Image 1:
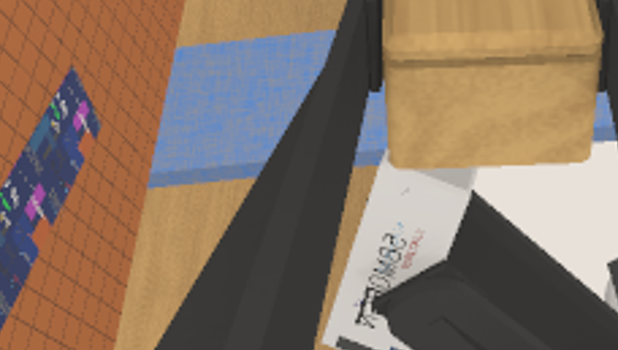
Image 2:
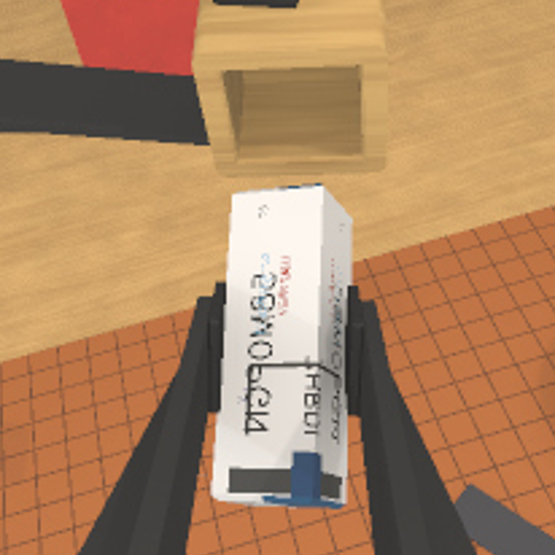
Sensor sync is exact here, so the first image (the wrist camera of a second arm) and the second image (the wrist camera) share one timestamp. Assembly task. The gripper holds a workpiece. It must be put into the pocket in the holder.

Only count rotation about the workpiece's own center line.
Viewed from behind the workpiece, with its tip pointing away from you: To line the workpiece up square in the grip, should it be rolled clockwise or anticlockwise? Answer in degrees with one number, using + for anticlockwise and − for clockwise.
-21
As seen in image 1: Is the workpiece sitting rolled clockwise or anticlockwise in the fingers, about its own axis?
Clockwise
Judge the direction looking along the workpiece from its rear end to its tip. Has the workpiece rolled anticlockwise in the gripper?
Yes
